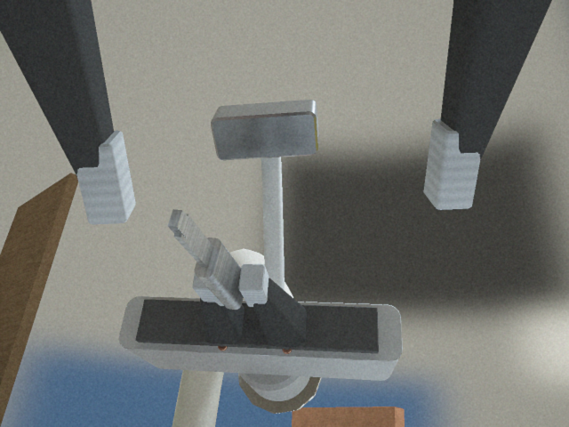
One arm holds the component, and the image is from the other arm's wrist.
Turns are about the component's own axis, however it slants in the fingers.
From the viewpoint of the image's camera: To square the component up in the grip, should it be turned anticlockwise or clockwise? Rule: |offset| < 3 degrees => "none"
anticlockwise
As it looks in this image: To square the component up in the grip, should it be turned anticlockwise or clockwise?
anticlockwise
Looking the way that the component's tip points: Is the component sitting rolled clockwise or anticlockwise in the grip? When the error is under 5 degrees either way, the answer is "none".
anticlockwise
